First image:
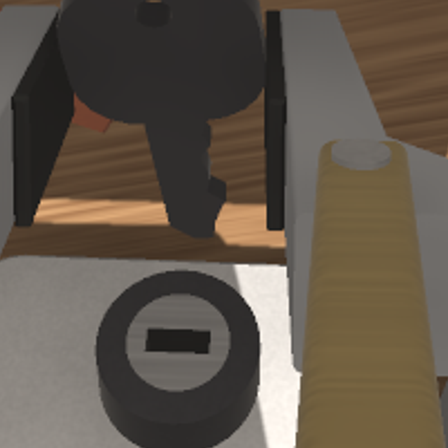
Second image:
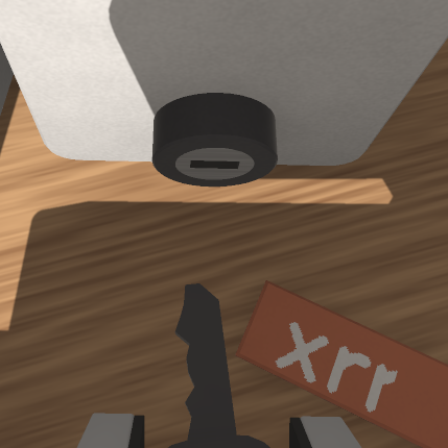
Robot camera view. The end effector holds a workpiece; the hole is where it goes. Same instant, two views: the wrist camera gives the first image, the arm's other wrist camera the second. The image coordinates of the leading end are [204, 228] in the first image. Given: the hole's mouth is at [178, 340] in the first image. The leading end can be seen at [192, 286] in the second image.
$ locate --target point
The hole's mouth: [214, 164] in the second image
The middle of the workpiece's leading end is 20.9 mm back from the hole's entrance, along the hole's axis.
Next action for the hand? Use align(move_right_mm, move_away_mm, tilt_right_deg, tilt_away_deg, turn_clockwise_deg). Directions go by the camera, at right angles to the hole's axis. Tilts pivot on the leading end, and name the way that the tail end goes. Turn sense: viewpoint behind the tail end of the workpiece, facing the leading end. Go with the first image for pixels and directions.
align(-3.9, -2.1, 7, 1, 1)
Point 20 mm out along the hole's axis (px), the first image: [173, 249]
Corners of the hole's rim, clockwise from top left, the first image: [147, 328], [210, 330], [209, 354], [144, 351]
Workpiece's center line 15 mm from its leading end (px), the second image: [203, 383]
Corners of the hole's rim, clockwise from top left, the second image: [190, 160], [239, 161], [237, 168], [189, 167]
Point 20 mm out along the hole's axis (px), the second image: [215, 277]
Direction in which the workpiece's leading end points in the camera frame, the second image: [-0.11, -0.89, 0.45]
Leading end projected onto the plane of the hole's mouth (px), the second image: [193, 169]
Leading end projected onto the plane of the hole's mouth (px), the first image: [206, 325]
